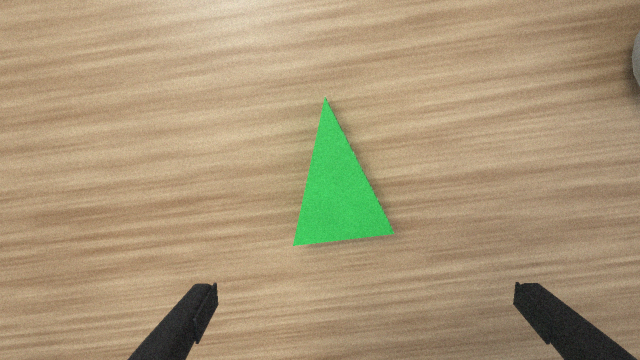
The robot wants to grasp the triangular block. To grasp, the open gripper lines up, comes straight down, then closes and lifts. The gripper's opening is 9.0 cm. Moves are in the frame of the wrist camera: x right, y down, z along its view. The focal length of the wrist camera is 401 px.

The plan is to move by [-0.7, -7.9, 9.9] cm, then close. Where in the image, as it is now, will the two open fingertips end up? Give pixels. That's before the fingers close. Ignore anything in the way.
[251, 99] and [414, 97]

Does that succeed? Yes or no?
Yes
